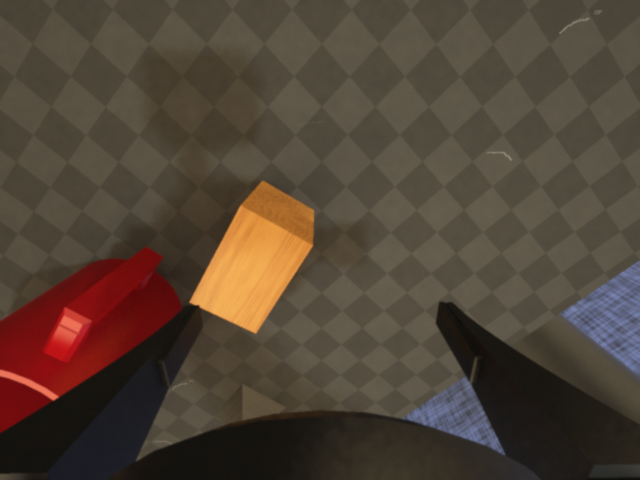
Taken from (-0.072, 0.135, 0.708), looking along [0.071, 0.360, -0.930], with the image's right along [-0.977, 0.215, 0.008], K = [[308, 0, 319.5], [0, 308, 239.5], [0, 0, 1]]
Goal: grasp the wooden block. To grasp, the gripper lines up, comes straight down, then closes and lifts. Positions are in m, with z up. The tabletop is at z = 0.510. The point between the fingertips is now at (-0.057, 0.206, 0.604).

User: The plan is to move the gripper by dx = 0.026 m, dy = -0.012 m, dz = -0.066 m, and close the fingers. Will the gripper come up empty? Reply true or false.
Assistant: false

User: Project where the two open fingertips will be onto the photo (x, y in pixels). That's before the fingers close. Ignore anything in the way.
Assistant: (191, 240) and (351, 238)
